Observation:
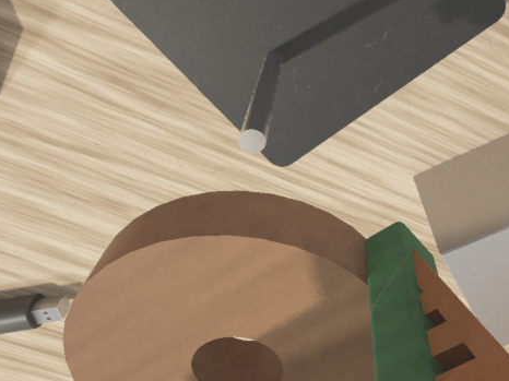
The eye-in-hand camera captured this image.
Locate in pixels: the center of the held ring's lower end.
[248, 312]
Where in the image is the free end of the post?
[252, 141]
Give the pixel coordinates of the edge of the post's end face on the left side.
[238, 138]
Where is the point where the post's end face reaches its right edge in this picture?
[265, 144]
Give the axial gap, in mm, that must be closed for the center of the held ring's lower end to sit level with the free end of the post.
37 mm
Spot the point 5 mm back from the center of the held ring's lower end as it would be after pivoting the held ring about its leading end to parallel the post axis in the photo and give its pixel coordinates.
[243, 346]
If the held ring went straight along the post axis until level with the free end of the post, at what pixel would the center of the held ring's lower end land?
[272, 165]
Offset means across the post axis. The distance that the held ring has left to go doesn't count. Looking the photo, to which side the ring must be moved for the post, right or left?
Left
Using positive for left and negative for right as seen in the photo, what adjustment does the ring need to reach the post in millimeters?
+6 mm
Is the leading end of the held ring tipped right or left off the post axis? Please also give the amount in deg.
Right, 2°
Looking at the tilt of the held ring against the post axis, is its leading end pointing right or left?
Right
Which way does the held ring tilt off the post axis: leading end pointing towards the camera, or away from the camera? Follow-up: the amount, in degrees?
Towards, 2°
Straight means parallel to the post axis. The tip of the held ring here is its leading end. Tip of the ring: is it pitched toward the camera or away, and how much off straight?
Toward, 2°
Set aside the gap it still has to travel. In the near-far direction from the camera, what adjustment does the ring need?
Move it nearer the camera.
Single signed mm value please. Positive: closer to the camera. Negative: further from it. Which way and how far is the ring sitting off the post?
-5
